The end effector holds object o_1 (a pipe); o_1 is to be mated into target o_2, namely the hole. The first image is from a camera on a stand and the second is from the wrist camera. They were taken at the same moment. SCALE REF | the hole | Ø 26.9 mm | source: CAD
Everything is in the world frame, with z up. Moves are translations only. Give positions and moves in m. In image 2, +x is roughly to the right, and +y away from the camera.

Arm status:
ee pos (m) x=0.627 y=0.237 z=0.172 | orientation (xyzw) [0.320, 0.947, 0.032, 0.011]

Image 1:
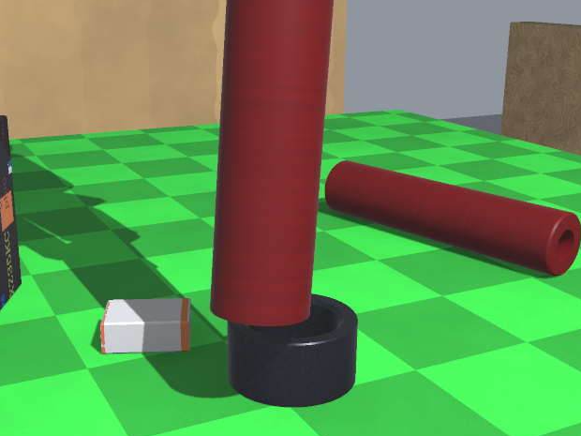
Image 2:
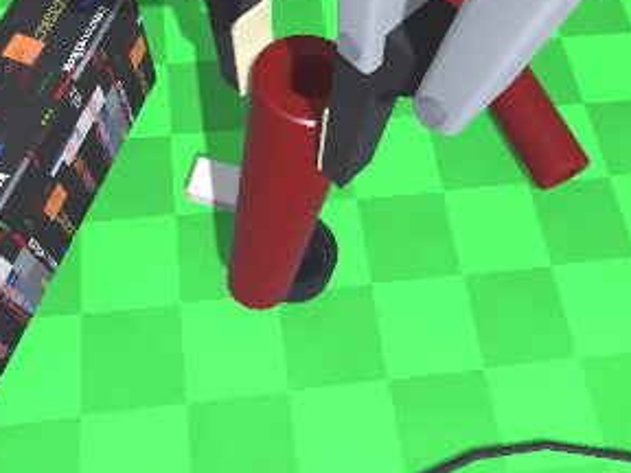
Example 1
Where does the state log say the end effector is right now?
x=0.627 y=0.237 z=0.172

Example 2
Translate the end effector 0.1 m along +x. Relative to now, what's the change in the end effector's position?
x=0.100 y=0.000 z=0.000

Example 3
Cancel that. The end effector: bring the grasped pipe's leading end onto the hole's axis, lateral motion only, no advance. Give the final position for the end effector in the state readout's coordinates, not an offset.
x=0.640 y=0.256 z=0.172
